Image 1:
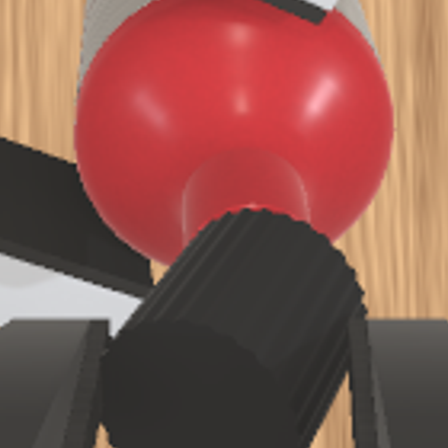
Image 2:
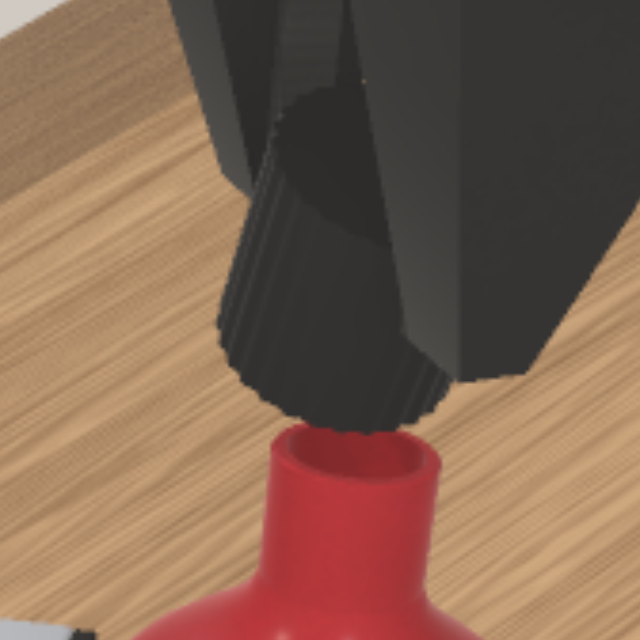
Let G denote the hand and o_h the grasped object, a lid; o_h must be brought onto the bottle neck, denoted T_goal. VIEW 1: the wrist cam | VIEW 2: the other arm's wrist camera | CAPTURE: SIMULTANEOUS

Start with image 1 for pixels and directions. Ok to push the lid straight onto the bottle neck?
No. Swing the lid's back end 26° right and 6° to the far side, pivoting on its leading end. Shift the lid 1.6 mm left and 1.9 mm to the far side. Then push it straight on.
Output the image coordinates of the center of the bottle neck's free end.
[251, 262]
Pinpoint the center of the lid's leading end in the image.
[273, 297]
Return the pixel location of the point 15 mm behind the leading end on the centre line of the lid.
[207, 397]
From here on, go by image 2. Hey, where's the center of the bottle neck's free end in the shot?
[356, 450]
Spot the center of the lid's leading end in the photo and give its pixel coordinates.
[335, 343]
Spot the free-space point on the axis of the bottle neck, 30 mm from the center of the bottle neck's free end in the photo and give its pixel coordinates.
[401, 65]
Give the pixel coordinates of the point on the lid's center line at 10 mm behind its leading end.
[371, 246]
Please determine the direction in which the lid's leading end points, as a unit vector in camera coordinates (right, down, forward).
[-0.24, 0.70, 0.68]
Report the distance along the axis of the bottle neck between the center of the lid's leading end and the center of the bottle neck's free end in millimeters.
8.4 mm
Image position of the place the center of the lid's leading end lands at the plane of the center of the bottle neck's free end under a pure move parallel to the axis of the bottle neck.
[324, 445]
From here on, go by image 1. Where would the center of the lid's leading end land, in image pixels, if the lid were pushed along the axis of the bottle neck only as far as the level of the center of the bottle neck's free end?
[265, 243]
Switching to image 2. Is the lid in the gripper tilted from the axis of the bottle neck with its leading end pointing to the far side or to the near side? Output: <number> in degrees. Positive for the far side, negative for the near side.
+24
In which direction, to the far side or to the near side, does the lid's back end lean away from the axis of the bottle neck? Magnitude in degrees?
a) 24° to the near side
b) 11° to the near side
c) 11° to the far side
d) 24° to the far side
a
